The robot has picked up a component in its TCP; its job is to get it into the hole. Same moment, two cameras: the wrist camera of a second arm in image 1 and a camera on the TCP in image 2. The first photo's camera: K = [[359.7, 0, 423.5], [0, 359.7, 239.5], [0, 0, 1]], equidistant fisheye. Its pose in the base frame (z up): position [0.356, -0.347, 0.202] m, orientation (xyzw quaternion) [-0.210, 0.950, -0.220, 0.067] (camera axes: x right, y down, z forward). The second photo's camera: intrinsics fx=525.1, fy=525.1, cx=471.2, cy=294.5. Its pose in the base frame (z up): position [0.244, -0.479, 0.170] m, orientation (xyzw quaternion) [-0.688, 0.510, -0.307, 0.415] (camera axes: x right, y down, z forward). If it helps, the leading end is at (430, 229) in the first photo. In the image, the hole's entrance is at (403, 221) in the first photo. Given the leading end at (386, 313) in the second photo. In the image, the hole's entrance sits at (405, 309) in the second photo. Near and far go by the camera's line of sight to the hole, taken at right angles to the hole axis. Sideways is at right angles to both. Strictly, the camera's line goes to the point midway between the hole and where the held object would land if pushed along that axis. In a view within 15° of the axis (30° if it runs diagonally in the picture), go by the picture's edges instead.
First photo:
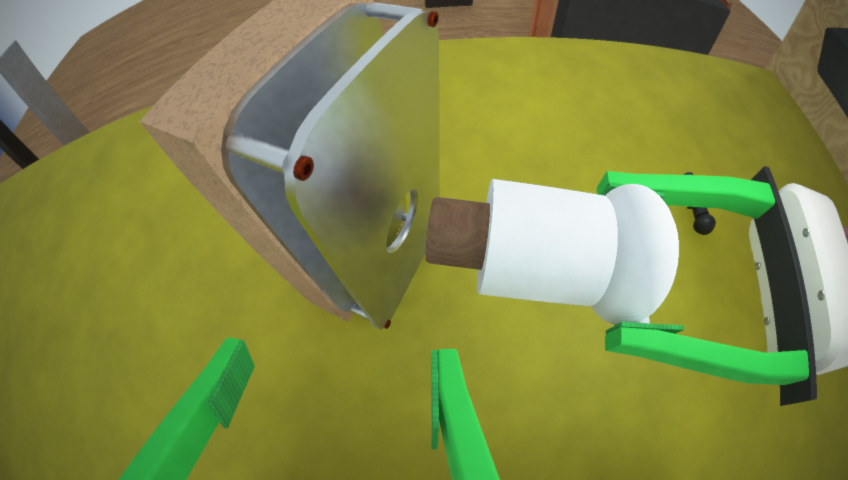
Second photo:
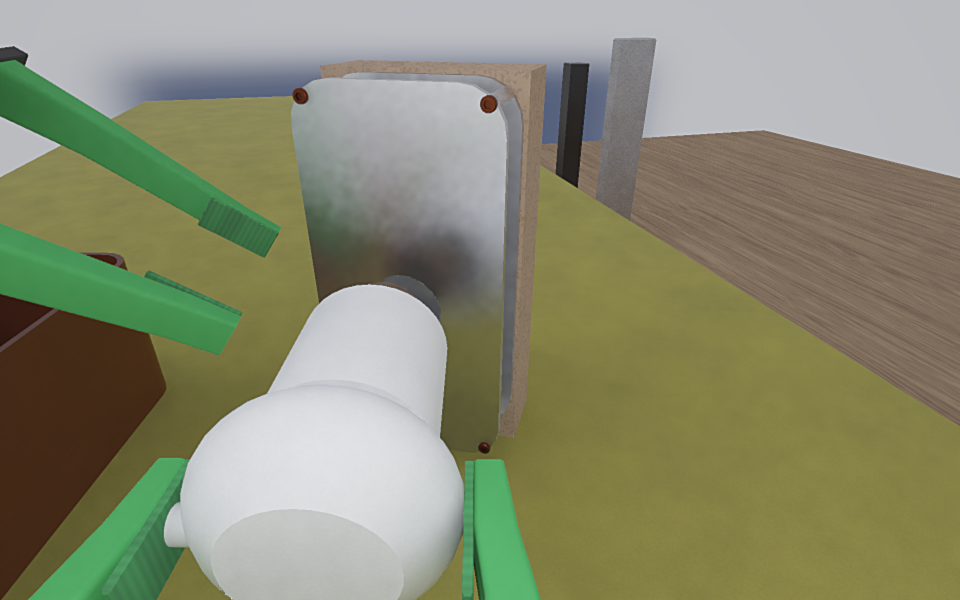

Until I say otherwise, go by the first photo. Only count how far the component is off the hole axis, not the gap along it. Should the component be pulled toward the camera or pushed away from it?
pushed
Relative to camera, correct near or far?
Far
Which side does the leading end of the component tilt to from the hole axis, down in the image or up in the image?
down
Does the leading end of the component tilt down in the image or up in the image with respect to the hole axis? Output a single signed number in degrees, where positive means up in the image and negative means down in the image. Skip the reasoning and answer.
-15
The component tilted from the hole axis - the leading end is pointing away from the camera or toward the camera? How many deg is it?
8° toward
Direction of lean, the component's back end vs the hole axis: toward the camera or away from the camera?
away
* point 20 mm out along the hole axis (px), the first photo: (448, 239)
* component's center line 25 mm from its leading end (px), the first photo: (494, 237)
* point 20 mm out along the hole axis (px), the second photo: (382, 337)
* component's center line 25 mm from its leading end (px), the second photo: (373, 355)
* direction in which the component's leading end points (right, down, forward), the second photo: [0.01, -0.47, 0.88]
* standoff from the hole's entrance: 13 mm
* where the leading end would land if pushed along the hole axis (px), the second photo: (401, 296)
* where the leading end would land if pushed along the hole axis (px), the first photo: (400, 217)
